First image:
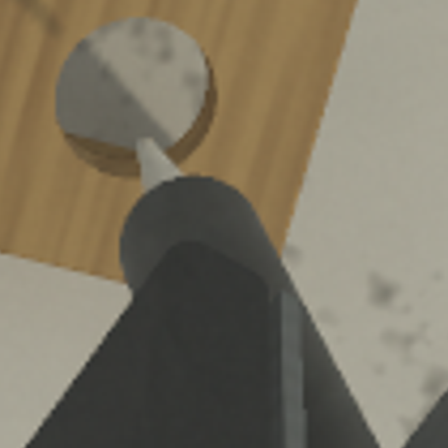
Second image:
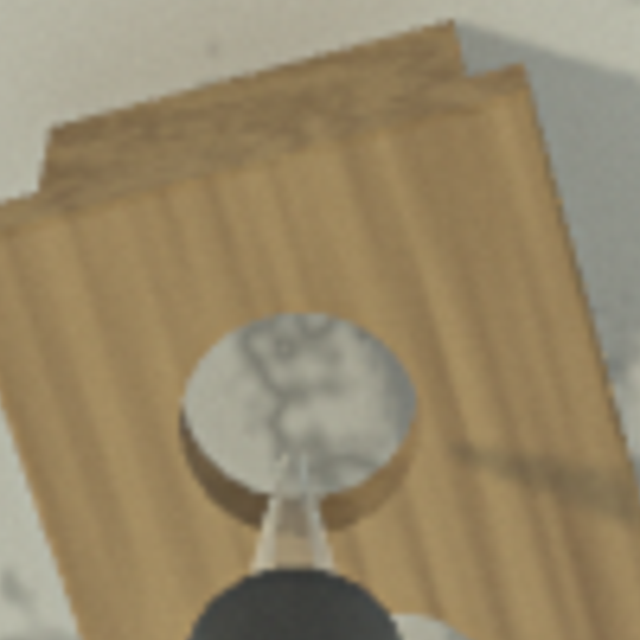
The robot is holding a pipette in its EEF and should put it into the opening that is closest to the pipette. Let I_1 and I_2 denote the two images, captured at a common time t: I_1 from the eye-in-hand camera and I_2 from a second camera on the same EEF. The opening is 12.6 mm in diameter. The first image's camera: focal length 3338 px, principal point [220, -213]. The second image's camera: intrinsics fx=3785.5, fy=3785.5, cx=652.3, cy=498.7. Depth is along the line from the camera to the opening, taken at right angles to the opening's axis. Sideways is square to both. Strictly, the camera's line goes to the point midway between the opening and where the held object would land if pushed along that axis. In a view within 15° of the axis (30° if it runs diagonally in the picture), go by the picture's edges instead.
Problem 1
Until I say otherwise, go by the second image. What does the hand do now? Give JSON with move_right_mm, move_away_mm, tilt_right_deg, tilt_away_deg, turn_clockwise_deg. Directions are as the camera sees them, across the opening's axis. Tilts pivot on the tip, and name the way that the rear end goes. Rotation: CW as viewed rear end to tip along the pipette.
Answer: {"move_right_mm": 0.5, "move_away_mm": 1.4, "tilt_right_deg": 0, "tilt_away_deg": 1, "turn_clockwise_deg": 0}
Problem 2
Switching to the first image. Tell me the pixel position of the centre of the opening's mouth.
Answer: [136, 98]
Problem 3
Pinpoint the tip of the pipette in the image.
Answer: [145, 145]
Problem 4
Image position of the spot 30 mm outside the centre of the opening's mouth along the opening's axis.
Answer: [190, 205]
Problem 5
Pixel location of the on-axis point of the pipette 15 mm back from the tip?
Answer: [171, 202]
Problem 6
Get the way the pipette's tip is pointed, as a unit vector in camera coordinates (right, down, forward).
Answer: [-0.14, -0.16, 0.98]
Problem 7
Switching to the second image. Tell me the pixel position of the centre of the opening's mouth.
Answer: [300, 425]
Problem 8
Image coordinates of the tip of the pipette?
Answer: [291, 460]
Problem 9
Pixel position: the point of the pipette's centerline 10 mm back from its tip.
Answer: [293, 536]
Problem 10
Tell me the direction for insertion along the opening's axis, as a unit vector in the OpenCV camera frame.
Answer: [-0.09, -0.38, 0.92]
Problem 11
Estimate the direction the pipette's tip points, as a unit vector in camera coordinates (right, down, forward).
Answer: [-0.09, -0.37, 0.92]
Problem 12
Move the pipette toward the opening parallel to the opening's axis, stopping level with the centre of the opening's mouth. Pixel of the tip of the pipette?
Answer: [290, 400]
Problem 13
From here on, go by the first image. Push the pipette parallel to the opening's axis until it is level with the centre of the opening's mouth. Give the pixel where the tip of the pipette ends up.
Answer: [132, 117]
